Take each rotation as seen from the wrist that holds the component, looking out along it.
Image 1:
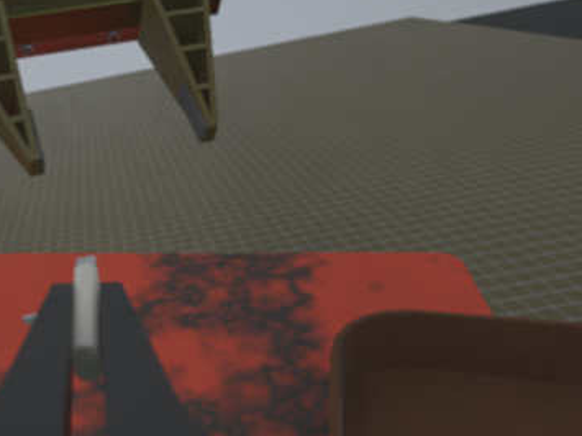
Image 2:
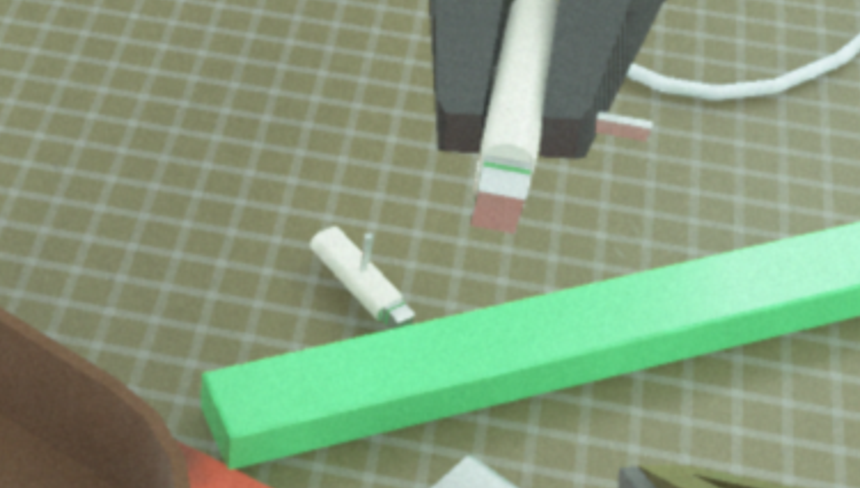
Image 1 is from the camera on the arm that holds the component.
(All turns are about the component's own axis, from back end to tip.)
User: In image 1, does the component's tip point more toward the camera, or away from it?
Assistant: Away
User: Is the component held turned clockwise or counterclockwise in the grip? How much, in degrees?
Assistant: Counterclockwise, 9.3°
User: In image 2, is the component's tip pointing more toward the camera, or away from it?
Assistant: Toward
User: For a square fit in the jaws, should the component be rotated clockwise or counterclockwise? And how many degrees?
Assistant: Clockwise, 9.3°
